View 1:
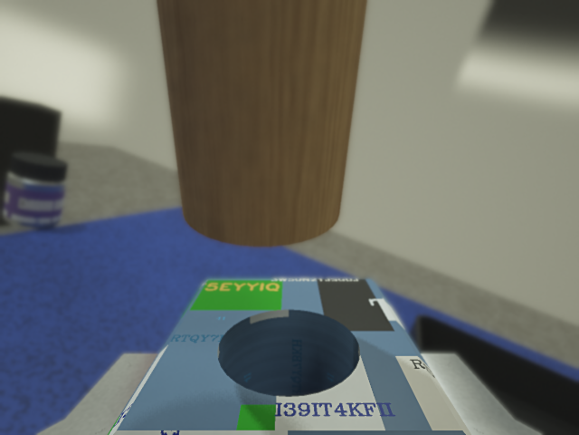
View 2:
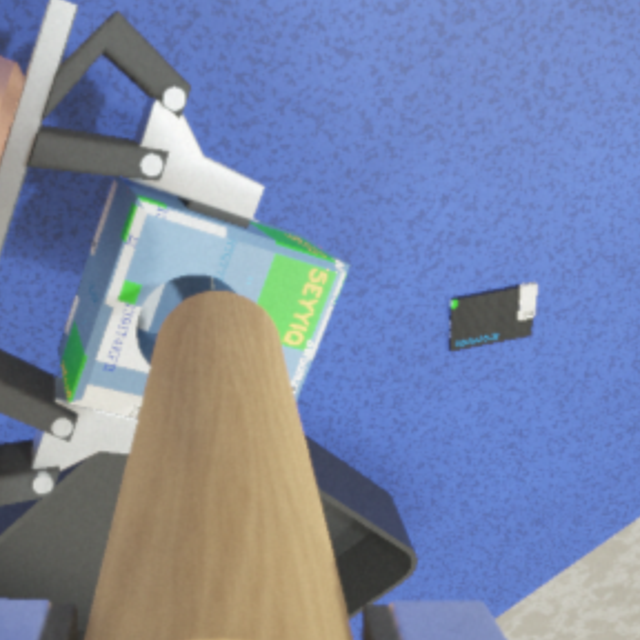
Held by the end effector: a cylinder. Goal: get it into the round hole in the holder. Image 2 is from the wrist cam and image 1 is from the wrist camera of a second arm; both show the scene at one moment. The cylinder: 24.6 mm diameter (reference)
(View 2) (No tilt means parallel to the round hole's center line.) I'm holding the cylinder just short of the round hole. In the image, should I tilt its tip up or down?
Up

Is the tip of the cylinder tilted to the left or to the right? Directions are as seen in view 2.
The tip is tilted to the right.

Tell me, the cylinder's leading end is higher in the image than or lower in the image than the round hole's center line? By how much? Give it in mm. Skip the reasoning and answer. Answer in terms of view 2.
Higher, 4.8 mm

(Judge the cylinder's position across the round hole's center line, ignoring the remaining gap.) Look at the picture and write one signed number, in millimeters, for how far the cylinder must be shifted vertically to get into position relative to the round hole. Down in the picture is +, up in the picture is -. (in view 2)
+4.8 mm

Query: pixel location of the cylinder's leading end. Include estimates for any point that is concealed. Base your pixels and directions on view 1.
(262, 205)

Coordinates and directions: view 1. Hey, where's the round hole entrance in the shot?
(288, 344)

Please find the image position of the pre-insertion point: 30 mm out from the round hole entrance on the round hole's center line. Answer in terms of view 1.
(288, 182)

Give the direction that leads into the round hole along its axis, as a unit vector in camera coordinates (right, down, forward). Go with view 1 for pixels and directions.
[0.00, 0.98, 0.22]

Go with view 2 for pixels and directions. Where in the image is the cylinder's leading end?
(218, 352)

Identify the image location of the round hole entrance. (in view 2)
(192, 328)

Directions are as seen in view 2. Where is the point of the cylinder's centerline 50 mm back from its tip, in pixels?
(218, 474)

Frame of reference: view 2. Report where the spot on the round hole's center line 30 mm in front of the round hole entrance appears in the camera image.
(228, 381)

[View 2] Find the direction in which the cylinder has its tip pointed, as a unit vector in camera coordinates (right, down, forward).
[-0.01, -0.23, 0.97]

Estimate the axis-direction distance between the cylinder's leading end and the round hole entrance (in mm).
26.6 mm

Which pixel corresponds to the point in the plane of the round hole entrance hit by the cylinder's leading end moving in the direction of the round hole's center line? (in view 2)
(187, 309)

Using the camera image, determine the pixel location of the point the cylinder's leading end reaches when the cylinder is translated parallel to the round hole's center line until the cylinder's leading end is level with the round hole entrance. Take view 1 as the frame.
(265, 352)
